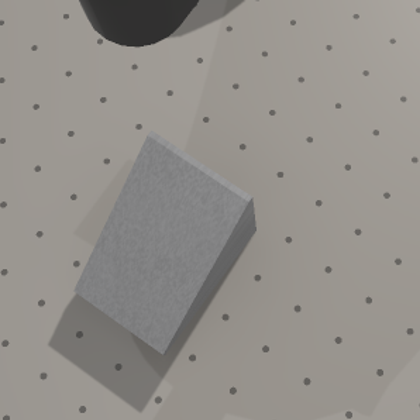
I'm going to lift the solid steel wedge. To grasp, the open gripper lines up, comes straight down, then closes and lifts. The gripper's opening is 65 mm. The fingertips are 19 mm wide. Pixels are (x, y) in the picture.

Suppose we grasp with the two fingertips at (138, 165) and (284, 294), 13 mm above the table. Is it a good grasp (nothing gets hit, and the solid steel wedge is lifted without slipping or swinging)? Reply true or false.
true
